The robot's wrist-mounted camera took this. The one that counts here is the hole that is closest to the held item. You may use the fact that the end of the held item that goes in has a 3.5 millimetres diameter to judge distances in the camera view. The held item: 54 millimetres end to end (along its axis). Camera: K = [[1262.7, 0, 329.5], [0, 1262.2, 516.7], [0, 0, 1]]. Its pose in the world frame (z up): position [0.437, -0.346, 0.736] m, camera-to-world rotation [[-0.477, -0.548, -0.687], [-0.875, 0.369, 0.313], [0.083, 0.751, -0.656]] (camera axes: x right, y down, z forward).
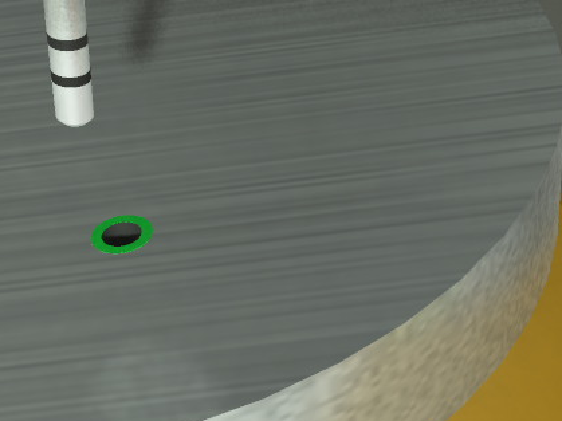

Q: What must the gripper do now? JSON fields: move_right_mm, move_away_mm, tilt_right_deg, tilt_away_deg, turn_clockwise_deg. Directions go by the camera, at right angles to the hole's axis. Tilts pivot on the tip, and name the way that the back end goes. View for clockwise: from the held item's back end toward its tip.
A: {"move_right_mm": 1.6, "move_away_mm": 3.4, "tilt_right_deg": -8, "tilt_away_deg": 1, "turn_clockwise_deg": 0}
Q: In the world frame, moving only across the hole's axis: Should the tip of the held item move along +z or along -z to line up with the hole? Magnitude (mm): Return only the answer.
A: -z, 4 mm
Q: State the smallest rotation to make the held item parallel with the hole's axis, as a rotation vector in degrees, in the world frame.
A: [0, 0, 8]
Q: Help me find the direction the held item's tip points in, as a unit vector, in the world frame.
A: [-0.85, 0.53, 0.01]
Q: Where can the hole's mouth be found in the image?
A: (121, 234)
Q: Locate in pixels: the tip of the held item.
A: (75, 119)
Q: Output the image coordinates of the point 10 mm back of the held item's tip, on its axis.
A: (65, 16)
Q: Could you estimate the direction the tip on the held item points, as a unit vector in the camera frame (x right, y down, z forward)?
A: [-0.06, 0.67, 0.74]
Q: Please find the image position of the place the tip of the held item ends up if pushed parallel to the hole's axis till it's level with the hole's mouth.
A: (111, 256)
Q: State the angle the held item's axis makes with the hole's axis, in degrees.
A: 9°
